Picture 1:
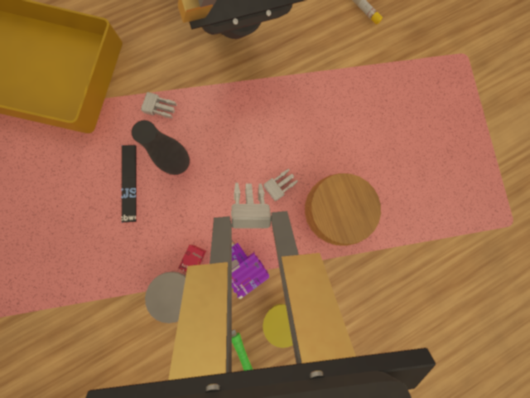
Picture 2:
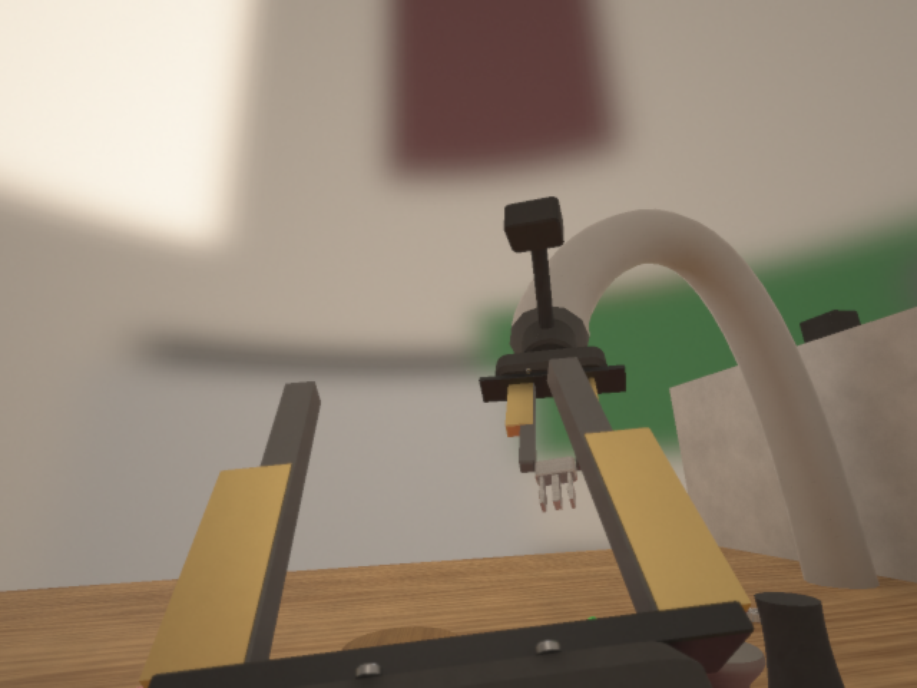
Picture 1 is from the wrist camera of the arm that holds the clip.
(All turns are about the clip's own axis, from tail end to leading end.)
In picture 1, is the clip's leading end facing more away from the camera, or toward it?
Away
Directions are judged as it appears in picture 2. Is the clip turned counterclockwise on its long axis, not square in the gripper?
Yes
